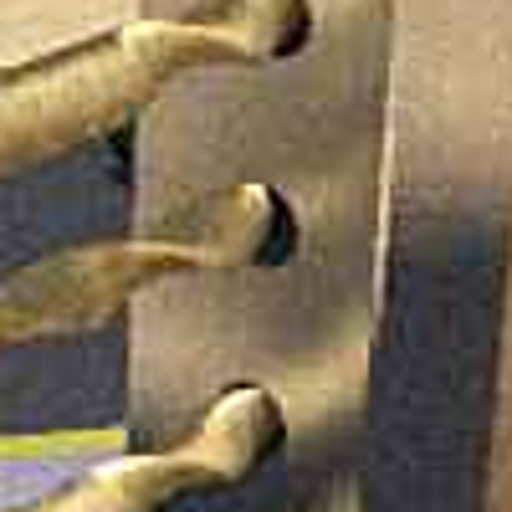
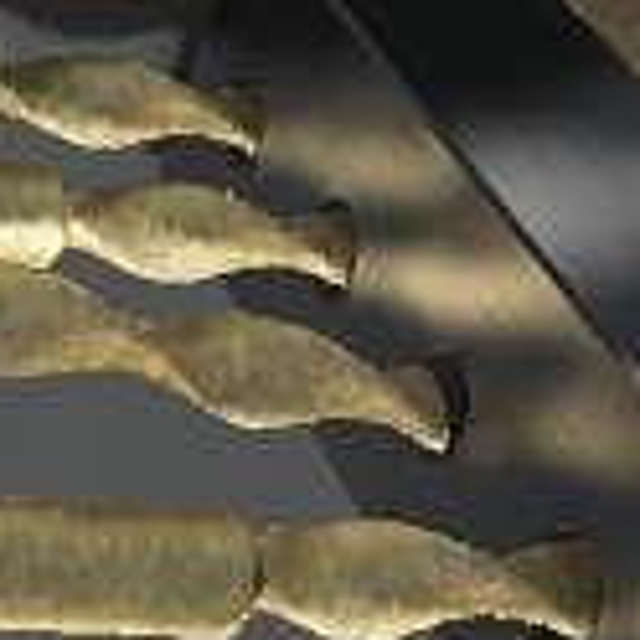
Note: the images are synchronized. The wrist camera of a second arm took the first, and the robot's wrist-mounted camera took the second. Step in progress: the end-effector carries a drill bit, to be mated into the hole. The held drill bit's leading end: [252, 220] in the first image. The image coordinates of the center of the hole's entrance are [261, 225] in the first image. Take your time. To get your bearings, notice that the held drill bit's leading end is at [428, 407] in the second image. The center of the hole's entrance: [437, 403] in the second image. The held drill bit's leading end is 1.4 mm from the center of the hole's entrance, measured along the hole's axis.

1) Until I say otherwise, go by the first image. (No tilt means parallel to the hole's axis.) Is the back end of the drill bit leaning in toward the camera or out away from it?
away
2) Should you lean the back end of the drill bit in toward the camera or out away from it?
toward
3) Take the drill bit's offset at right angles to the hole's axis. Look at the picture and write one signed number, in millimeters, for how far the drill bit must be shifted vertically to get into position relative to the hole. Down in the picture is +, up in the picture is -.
+1.0 mm
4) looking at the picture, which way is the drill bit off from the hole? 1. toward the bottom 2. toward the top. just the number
2
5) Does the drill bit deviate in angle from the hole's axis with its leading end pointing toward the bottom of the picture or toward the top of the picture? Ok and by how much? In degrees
Down, 3°
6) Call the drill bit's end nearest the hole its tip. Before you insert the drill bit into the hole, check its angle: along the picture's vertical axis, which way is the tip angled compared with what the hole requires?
Down
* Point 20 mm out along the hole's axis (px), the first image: [152, 280]
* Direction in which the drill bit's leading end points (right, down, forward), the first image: [0.66, -0.31, 0.68]
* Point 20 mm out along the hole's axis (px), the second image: [217, 385]
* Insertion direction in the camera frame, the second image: [0.93, 0.11, 0.34]
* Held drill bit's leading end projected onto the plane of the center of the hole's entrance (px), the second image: [443, 408]
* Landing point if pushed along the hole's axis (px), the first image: [259, 216]
